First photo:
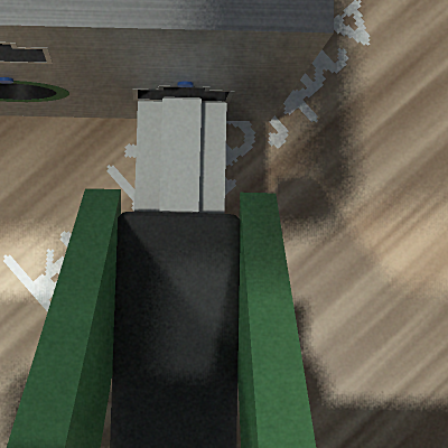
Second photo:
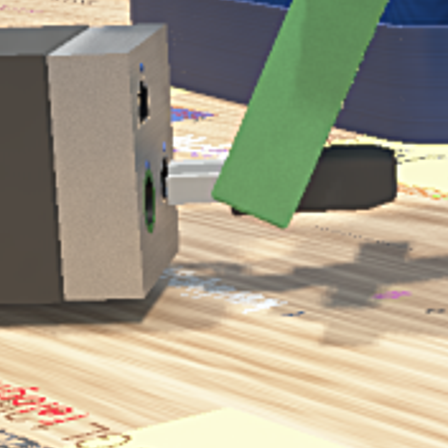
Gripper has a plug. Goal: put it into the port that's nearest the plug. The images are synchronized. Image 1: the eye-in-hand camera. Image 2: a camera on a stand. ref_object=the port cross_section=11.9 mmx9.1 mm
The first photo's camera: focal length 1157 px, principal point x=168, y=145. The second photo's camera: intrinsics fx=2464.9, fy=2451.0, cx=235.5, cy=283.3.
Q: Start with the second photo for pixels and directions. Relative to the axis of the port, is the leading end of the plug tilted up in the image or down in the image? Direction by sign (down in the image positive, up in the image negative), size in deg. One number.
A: +1
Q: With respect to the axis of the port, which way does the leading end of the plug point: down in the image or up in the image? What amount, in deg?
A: down, 1 deg
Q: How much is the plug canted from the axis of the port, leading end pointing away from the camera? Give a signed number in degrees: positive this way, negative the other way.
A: +1
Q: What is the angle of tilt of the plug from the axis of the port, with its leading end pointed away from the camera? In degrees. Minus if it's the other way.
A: +1
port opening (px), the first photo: x=182, y=95
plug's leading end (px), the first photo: x=182, y=105
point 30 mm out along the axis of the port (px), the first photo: x=178, y=324
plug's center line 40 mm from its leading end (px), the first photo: x=174, y=412
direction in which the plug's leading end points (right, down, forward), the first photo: [0.03, -0.99, 0.16]
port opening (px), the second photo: x=165, y=182
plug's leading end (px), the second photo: x=170, y=185
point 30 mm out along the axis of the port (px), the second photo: x=291, y=178
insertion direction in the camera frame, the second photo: [-0.99, 0.02, 0.15]
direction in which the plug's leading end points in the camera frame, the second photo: [-0.99, 0.04, 0.16]
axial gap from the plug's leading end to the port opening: 1.2 mm
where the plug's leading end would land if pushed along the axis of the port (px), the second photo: x=165, y=185
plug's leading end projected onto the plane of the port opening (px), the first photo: x=182, y=96
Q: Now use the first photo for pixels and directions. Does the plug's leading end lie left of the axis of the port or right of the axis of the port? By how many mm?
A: 0.0 mm
